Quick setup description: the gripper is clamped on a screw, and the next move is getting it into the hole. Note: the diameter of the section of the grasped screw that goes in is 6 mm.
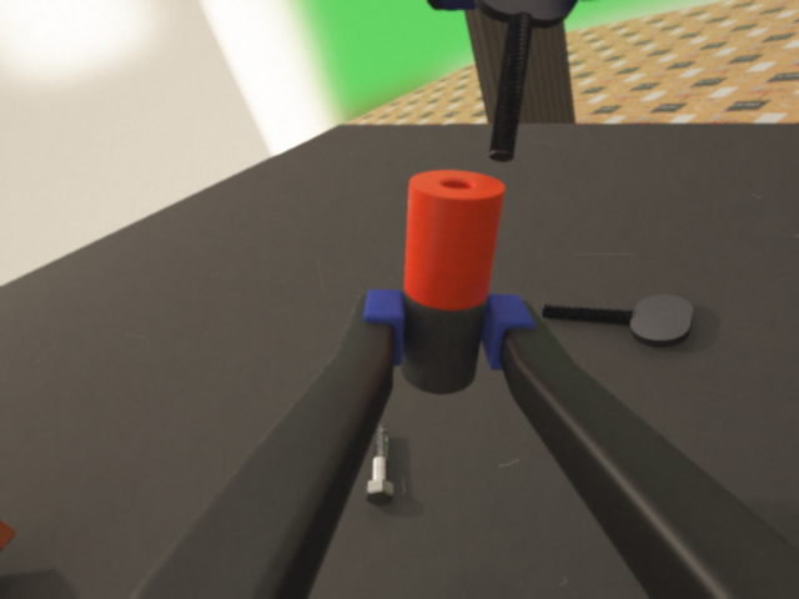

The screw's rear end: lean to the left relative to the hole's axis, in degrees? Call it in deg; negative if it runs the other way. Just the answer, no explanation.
-1
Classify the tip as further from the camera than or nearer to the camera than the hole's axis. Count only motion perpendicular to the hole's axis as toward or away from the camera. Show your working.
Tip at x=501, y=157, hole at x=456, y=183
Gap along the axis ≈ 1.7 mm
Pushed straight in, it lands at x=499, y=164
Its miss has a component of 22.0 px further from the camera
Scale that way ≈ 1.25 px/mm
Offset = 22.0 / 1.25 = 17.6 mm
=> Further
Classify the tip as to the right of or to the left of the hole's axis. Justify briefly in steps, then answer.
Tip at x=501, y=157, hole at x=456, y=183
Gap along the axis ≈ 1.7 mm
Pushed straight in, it lands at x=499, y=164
Its miss has a component of 40.4 px to the right
Scale that way ≈ 4.65 px/mm
Offset = 40.4 / 4.65 = 8.7 mm
=> Right
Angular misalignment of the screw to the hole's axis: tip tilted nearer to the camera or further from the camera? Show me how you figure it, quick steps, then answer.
If it were straight, the screw would be seen about 77° from end-on
It's seen about 112° from end-on
Its rear end leans 112 - 77 = 35° further from the camera, so its tip points nearer to the camera
=> Nearer
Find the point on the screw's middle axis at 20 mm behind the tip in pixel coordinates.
x=513, y=73
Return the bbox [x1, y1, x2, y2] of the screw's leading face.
[488, 152, 513, 162]
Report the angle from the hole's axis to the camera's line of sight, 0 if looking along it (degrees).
74 degrees
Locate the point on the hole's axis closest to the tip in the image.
x=457, y=175
